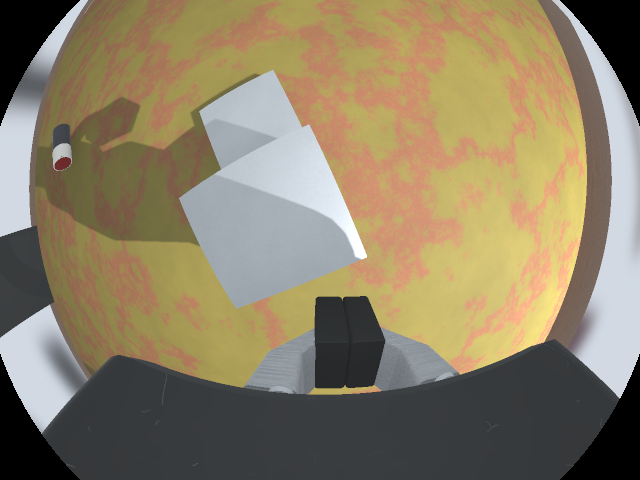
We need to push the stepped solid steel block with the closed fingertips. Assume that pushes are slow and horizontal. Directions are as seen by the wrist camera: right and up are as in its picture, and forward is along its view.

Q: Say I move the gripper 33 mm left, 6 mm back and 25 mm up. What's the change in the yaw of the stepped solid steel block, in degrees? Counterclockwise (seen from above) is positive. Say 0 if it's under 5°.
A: -16

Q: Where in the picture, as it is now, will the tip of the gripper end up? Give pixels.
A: (263, 265)

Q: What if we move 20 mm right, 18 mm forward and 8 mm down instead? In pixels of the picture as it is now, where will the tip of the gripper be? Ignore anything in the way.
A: (374, 318)

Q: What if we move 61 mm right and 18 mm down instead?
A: (450, 339)

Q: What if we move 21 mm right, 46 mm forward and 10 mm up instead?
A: (365, 278)

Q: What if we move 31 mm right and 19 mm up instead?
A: (407, 277)
